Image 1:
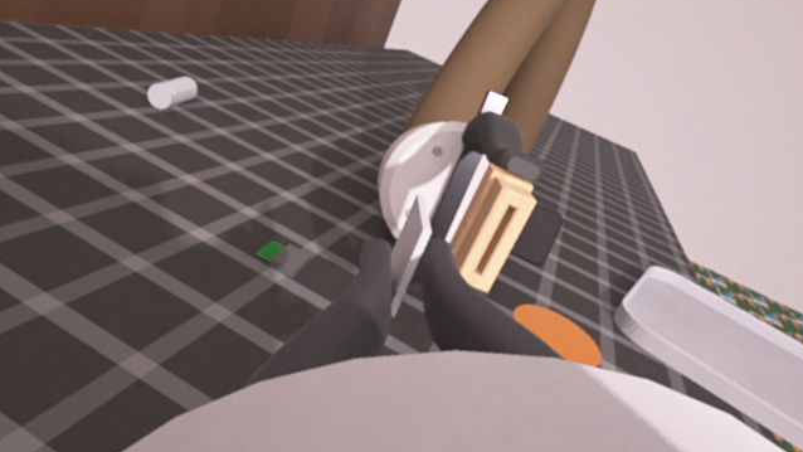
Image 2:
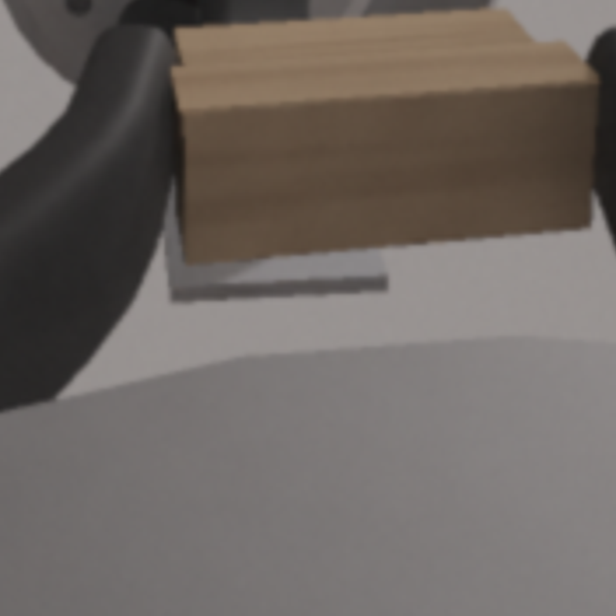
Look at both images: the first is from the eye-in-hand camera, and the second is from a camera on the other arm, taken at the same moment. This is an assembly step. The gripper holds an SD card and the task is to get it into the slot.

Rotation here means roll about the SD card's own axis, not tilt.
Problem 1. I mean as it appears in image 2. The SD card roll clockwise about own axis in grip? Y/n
no
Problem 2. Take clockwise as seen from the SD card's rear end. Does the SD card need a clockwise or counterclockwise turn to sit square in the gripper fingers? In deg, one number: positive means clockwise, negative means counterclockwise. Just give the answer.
-21
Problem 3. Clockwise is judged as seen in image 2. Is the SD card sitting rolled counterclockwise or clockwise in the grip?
counterclockwise
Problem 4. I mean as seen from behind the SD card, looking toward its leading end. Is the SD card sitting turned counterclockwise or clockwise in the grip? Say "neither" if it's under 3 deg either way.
clockwise
